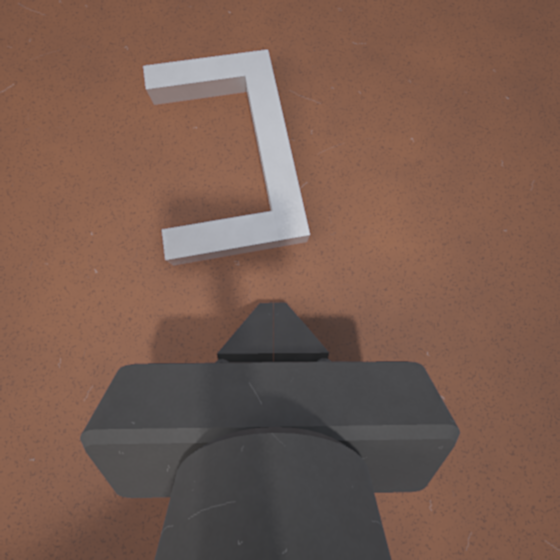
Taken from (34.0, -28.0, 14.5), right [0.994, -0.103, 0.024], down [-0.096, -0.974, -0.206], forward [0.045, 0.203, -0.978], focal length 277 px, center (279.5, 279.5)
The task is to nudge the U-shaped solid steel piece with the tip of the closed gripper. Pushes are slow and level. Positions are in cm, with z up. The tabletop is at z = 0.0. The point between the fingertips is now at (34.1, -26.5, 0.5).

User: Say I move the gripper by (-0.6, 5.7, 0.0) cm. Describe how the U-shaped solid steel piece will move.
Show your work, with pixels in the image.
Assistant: The push goes from (273, 308) to (251, 205).
In the image, it goes mostly up.
The center of mass is at (241, 148).
The push's line passes through the center of mass.
Pushing up, through the center of mass, slides it with almost no turn.
Answer: It slides along with almost no turn.
